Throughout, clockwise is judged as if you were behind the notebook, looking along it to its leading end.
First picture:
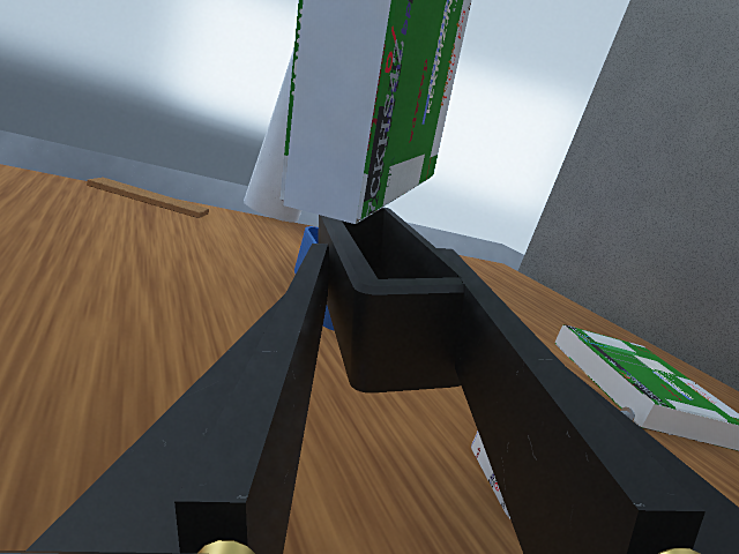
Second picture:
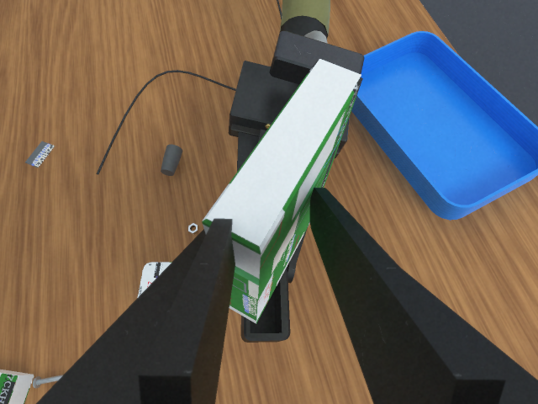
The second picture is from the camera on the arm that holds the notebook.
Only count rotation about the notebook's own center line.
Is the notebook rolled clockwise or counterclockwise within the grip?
Clockwise
